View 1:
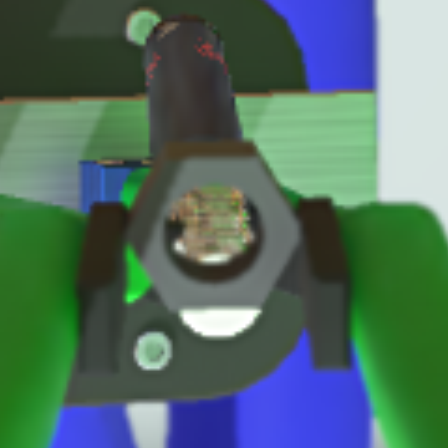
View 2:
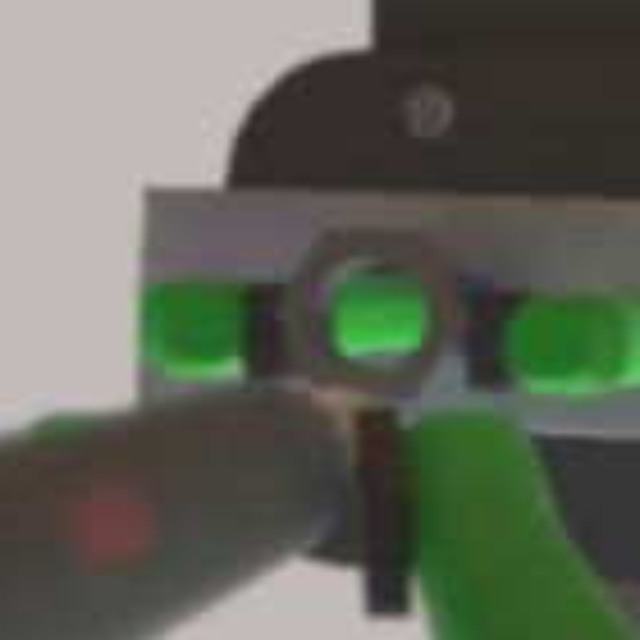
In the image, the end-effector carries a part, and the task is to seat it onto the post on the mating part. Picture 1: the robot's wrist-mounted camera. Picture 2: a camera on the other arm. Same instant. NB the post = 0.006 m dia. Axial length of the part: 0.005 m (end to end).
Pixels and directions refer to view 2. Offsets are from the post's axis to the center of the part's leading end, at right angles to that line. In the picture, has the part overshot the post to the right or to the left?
It has overshot to the right.
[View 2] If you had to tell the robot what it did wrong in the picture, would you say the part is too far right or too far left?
I'd say it's too far right.
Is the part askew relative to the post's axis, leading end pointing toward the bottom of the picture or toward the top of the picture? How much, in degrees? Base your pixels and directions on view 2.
0°
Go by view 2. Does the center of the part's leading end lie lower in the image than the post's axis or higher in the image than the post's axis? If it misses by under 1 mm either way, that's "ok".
Higher
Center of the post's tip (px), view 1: [219, 295]
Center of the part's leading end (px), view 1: [210, 213]
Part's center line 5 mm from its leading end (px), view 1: [213, 234]
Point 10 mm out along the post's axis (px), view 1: [226, 342]
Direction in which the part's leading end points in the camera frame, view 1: [-0.05, -0.14, 0.99]
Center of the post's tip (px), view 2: [340, 441]
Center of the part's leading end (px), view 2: [369, 314]
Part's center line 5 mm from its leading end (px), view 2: [381, 313]
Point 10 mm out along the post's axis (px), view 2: [366, 431]
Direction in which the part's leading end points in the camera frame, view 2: [-0.17, -0.07, -0.98]
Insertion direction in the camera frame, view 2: [-0.17, -0.07, -0.98]
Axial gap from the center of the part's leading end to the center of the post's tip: 5 mm
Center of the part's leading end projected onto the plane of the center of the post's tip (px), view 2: [357, 315]
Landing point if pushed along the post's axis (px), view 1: [207, 194]
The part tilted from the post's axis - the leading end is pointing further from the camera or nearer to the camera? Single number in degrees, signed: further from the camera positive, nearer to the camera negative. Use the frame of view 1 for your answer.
0
